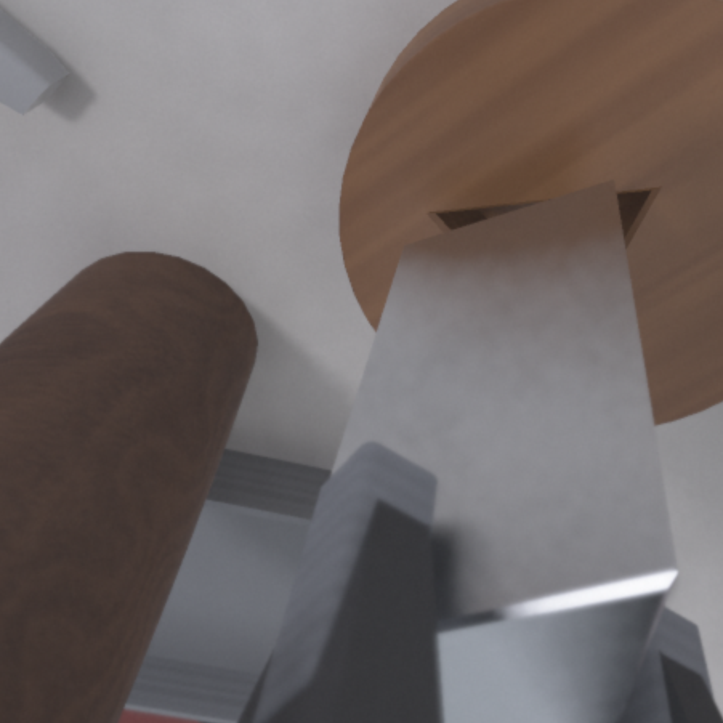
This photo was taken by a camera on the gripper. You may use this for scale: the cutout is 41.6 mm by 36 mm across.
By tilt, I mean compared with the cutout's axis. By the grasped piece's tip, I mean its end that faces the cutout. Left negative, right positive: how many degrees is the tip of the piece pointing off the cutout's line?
3°
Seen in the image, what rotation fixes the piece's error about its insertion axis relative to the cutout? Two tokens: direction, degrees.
clockwise 14
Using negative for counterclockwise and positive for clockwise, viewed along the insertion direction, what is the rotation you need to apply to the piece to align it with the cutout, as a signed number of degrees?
+14°
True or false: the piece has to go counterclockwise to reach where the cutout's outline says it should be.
False.
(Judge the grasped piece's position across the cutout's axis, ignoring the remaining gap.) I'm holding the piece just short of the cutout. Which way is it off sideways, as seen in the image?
Left.
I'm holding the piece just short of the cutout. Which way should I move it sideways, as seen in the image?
Right.
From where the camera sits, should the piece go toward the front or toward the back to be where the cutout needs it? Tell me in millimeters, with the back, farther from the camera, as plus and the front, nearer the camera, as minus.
+6.4 mm
